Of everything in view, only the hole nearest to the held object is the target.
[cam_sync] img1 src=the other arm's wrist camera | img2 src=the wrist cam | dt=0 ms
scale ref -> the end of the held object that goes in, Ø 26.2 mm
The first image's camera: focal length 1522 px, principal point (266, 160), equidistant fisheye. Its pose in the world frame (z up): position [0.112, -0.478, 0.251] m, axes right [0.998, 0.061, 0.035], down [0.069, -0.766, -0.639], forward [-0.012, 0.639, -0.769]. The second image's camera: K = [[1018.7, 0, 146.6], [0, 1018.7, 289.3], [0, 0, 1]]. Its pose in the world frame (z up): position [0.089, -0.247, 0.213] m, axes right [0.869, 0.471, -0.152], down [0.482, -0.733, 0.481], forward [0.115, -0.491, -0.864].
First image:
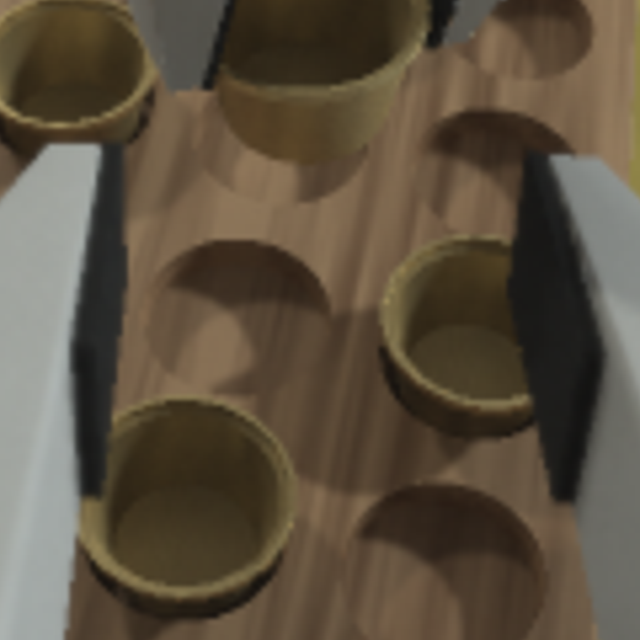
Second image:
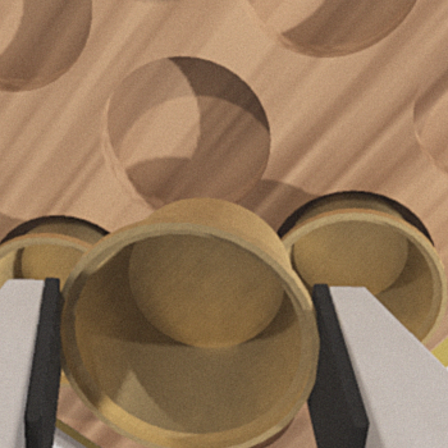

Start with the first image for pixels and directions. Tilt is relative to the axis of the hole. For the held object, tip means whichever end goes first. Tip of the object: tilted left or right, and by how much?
Right by 3°
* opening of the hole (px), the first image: (236, 314)
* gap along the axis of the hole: 55.2 mm
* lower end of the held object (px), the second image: (206, 276)
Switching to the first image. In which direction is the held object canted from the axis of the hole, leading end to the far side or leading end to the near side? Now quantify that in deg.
0°
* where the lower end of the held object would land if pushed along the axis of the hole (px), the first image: (288, 300)
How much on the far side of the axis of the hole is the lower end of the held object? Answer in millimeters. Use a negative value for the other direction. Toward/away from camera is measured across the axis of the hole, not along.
4.0
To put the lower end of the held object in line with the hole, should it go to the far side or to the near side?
near side
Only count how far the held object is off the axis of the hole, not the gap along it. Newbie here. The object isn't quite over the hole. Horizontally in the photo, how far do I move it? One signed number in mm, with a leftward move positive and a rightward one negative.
+9.4 mm
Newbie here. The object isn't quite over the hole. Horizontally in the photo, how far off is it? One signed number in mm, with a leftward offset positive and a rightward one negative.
-9.4 mm
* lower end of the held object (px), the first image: (305, 99)
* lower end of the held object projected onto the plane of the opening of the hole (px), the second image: (234, 147)
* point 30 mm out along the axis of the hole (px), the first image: (240, 215)
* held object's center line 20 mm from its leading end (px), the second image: (185, 341)
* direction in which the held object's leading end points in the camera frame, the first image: [0.02, 0.64, 0.77]
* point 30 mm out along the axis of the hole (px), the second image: (163, 201)
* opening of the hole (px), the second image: (184, 141)
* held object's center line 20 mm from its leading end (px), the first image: (305, 8)
